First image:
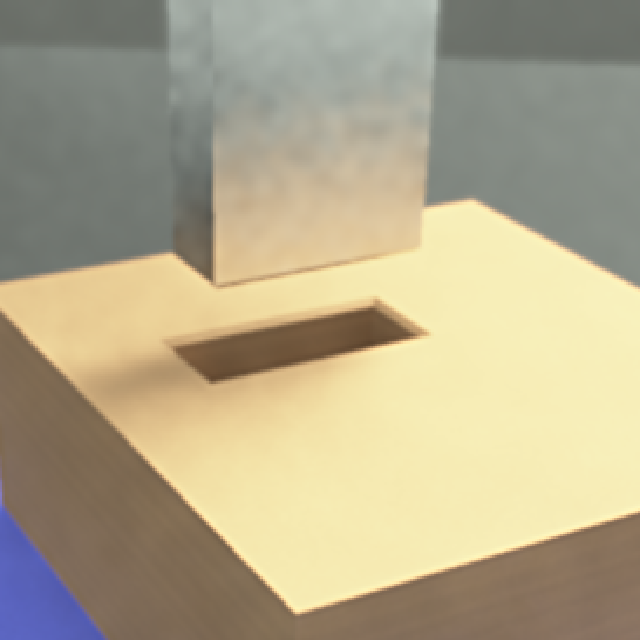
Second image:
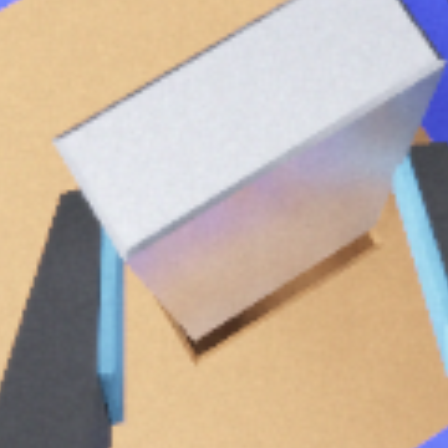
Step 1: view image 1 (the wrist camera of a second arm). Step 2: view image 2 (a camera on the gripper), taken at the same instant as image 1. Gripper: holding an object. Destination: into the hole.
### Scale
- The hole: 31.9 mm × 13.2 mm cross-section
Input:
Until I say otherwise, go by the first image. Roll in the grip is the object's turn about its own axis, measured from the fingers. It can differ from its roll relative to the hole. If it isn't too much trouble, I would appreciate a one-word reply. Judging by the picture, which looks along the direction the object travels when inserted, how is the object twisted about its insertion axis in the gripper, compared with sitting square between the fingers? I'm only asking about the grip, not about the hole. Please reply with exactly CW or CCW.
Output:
CCW
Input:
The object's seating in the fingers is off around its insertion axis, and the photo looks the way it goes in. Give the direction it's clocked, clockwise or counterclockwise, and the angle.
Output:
counterclockwise, 24.5°
